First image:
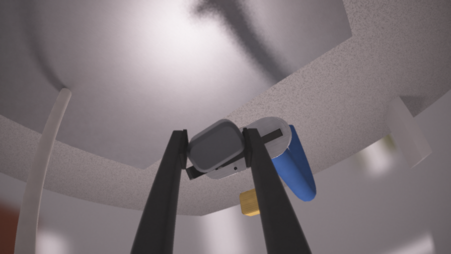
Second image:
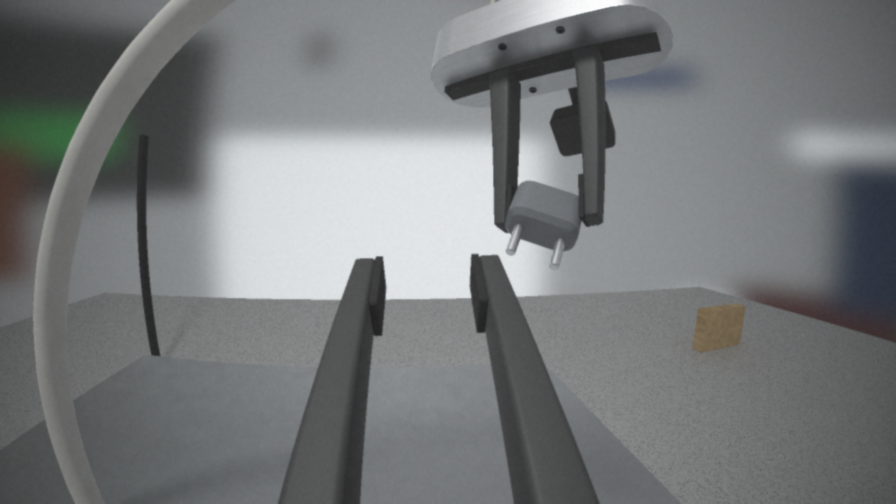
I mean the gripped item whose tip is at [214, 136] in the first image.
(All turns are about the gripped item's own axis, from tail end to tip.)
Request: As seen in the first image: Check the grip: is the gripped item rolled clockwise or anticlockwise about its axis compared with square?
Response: anticlockwise

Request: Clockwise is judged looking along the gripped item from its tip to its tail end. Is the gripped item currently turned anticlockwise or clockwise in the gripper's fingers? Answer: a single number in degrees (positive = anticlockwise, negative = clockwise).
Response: -31

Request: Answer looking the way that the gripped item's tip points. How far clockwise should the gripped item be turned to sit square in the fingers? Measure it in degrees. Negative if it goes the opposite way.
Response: 31
